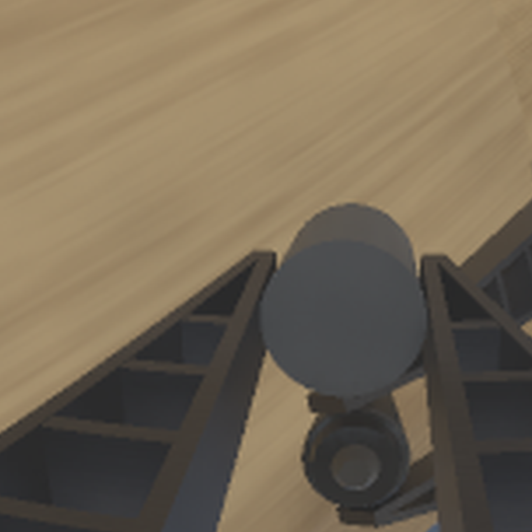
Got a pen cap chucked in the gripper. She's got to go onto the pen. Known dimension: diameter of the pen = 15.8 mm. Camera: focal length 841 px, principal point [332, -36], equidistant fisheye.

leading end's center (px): [351, 264]
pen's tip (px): [355, 473]
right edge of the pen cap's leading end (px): [414, 263]
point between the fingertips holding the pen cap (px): [348, 284]
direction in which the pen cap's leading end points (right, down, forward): [0.05, 0.15, 0.99]

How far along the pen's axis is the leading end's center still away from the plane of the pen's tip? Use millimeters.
Can't tell exactly from nearly end-on: roughly 0 to 13 mm. A look from the side would help.
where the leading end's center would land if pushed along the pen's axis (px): [352, 265]
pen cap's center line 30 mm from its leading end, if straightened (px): [347, 250]

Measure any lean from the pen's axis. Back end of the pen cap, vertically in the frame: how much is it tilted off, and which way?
14.9°, down

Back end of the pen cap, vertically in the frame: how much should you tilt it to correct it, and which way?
14.9°, up

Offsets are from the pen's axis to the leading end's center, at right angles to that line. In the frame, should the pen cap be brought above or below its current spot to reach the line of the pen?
Below

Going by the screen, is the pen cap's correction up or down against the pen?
The correction is down on the screen.
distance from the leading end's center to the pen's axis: 34.1 mm
